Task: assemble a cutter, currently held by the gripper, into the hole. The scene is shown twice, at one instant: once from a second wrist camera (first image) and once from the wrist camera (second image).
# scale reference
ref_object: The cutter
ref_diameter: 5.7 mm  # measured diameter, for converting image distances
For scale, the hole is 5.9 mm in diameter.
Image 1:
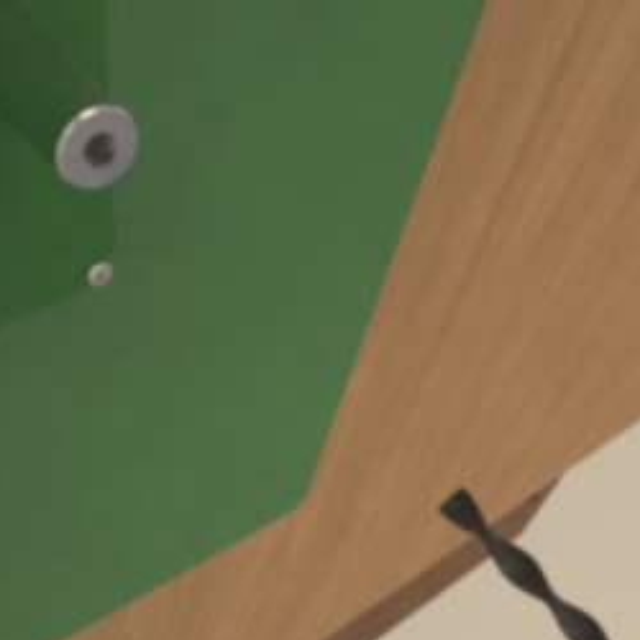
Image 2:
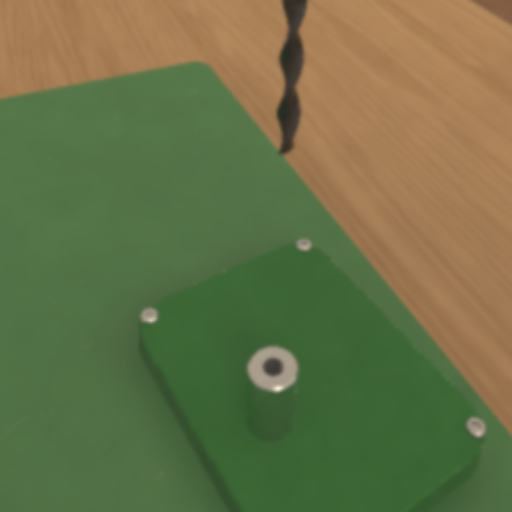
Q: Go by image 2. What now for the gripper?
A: It's lined up and straight, so guide it straight in.
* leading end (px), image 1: x=450, y=498
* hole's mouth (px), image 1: x=100, y=150
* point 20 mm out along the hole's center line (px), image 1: x=204, y=253
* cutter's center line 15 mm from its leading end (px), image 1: x=518, y=566
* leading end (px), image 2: x=286, y=148
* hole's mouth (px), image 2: x=273, y=366
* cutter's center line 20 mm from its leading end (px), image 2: x=290, y=74
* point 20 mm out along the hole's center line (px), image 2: x=276, y=311
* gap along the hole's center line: 70.7 mm
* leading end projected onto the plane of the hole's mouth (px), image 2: x=273, y=367
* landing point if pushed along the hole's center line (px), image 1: x=100, y=150
